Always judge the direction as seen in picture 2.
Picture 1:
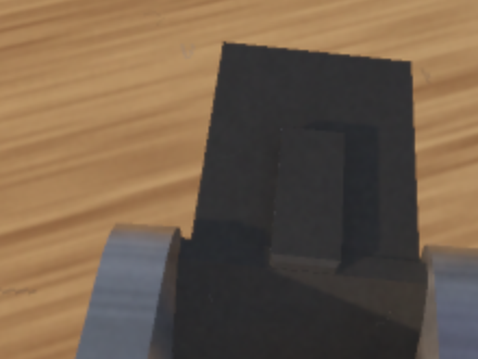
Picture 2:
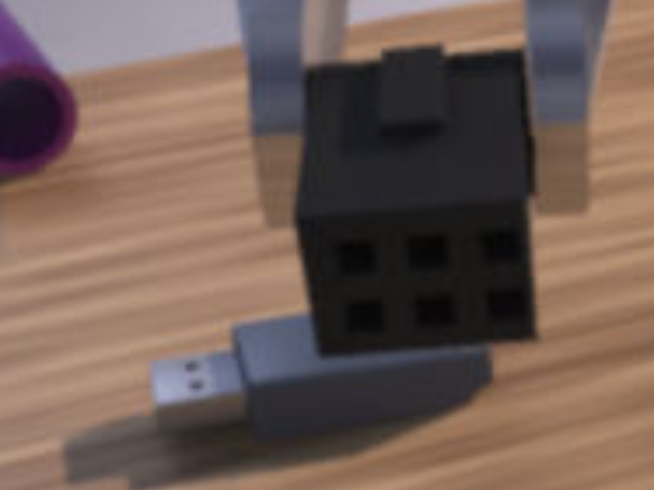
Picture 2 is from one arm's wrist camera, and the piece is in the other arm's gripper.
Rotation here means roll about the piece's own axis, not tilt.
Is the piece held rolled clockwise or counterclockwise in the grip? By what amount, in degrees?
counterclockwise, 3°
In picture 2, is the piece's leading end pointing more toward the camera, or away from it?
toward
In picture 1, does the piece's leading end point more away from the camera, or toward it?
away
